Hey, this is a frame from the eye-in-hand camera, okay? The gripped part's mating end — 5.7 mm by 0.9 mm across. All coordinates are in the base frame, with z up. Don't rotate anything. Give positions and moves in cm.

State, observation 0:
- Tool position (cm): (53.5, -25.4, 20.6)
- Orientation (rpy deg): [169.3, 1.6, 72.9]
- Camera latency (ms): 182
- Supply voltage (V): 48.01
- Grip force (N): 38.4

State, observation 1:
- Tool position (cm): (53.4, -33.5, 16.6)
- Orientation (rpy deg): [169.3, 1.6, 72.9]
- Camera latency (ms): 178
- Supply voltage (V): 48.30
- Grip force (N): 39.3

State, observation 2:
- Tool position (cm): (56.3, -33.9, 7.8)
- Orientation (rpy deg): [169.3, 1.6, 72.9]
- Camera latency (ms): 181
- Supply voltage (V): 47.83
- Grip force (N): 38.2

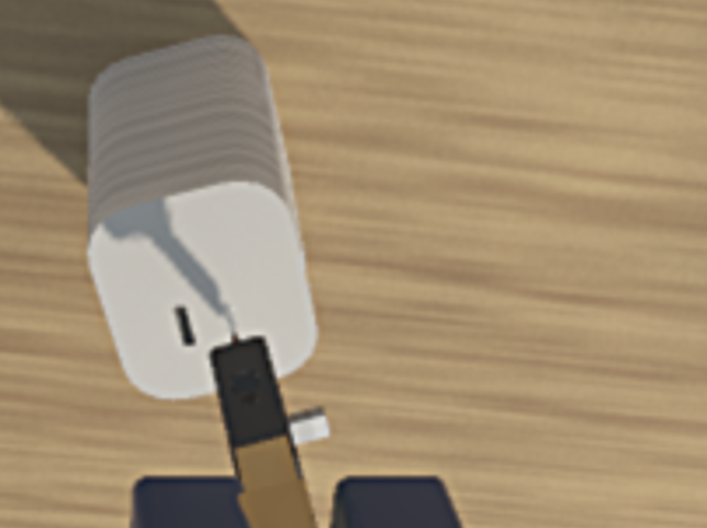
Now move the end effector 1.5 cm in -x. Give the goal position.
(54.8, -33.9, 7.8)

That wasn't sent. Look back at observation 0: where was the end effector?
(53.5, -25.4, 20.6)
